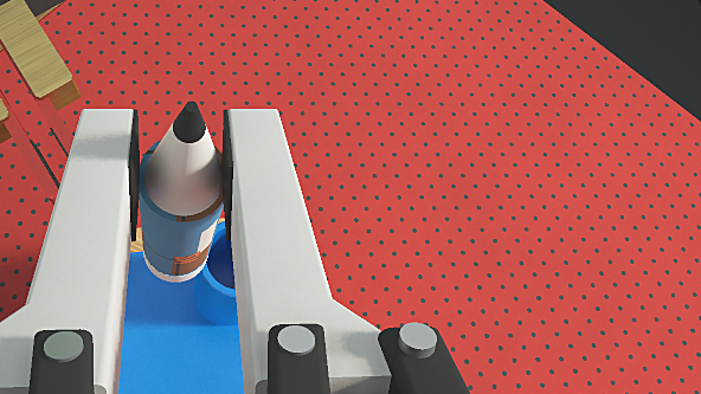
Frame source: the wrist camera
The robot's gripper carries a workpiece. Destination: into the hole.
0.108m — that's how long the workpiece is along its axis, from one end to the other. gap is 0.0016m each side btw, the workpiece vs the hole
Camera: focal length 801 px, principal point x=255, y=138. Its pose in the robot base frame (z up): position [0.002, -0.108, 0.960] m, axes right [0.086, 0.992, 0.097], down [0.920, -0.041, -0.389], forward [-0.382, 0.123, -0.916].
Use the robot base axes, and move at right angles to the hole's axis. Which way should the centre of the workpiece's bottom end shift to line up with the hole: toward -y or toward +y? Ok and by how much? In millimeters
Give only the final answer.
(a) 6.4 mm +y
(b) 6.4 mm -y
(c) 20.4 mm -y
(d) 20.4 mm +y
d

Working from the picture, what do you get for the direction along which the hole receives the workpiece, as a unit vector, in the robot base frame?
[0.00, 0.00, -1.00]

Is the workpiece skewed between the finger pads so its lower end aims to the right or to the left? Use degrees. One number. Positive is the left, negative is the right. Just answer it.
+2

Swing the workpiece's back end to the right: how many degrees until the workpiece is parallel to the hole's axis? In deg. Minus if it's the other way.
-1

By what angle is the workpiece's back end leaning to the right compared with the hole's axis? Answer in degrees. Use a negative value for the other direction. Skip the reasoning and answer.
+1

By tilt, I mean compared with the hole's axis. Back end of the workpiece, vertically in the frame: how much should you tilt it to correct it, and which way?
3°, up

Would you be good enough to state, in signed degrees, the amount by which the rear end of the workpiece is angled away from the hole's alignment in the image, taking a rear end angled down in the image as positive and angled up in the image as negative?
+3°

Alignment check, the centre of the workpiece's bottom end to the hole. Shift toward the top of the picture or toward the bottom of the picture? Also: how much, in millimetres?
Up, 7.1 mm

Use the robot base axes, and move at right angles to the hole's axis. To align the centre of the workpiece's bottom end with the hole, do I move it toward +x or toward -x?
-x
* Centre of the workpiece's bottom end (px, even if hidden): x=176, y=250
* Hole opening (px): x=238, y=257
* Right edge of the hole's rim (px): x=271, y=257
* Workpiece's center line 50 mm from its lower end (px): x=181, y=204
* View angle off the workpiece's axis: 12°
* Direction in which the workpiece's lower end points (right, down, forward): [-0.12, 0.33, 0.94]
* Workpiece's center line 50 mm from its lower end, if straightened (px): x=177, y=191
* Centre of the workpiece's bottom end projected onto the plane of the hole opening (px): x=175, y=277
